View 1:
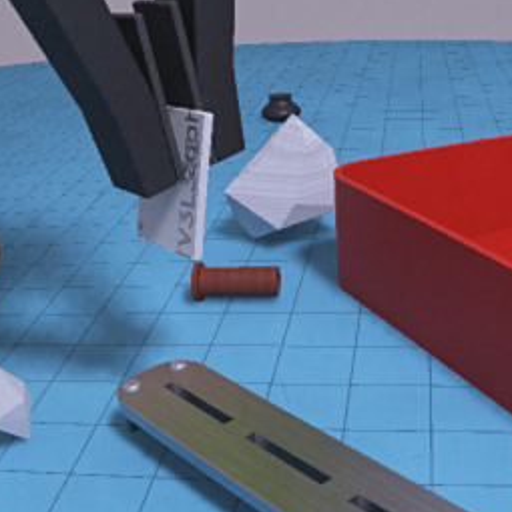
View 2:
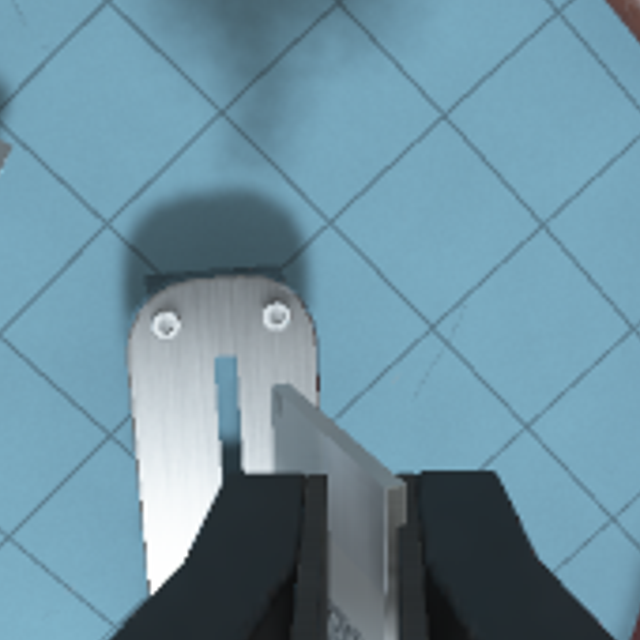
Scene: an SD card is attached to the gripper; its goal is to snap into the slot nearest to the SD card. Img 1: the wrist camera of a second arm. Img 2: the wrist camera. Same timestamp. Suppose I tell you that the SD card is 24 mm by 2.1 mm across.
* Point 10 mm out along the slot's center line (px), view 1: (191, 365)
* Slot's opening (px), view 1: (197, 402)
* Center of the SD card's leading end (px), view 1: (167, 247)
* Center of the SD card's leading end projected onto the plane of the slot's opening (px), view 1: (187, 385)
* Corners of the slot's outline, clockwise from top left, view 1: (162, 386), (172, 381), (234, 419), (223, 424)
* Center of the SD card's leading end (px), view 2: (282, 487)
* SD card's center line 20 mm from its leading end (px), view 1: (173, 160)
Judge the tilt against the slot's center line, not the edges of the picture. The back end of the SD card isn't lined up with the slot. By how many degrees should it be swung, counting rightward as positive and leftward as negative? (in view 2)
-12°
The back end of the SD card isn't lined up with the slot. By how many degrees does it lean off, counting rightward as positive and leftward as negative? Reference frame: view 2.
+12°
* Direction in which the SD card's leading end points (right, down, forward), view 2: [-0.37, -0.39, 0.84]
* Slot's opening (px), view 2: (230, 444)
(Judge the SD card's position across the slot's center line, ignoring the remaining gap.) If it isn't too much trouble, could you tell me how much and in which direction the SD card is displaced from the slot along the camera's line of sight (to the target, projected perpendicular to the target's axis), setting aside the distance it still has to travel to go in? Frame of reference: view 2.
7 mm toward the camera
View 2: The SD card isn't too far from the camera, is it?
No, it isn't.
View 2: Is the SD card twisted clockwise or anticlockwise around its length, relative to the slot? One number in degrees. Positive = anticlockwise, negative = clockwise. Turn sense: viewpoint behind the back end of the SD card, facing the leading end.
-1
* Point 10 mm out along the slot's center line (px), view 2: (238, 471)
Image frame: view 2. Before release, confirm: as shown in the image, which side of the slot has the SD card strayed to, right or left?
Right
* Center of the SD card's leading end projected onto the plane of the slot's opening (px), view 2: (248, 384)
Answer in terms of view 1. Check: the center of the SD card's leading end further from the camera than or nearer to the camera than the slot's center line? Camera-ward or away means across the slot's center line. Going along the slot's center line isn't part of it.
Further
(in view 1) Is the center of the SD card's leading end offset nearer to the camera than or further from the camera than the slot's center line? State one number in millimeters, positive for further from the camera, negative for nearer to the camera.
8
